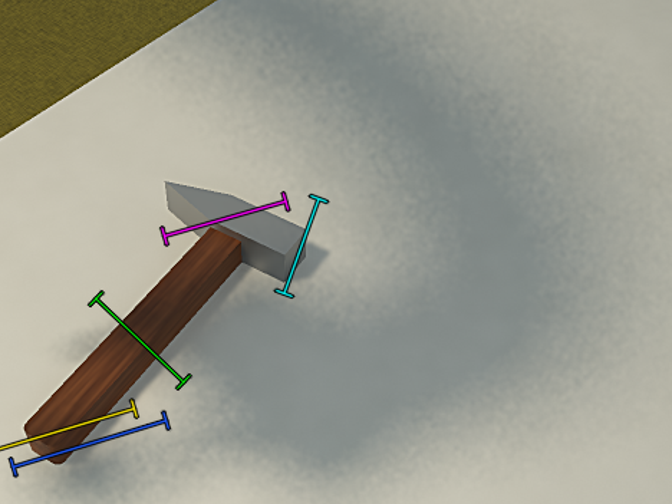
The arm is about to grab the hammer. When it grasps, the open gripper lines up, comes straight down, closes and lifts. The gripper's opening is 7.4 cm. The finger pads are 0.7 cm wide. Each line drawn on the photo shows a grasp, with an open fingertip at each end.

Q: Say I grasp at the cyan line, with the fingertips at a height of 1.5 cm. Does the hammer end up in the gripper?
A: No.
